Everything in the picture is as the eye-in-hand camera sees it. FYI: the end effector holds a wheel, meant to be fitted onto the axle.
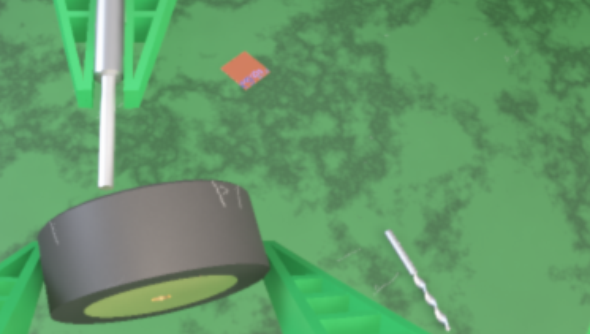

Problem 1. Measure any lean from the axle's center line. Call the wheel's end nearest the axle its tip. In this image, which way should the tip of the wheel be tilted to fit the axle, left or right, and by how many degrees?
Right, 12 degrees
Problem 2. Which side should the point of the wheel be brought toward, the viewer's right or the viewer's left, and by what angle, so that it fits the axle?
The viewer's right, 12°
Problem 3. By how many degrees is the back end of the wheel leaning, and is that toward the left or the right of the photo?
12°, toward the right.
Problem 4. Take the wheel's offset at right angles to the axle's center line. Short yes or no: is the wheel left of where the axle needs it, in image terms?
No
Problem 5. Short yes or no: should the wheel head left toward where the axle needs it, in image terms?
Yes
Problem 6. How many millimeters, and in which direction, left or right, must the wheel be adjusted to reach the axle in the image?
9.2 mm, left
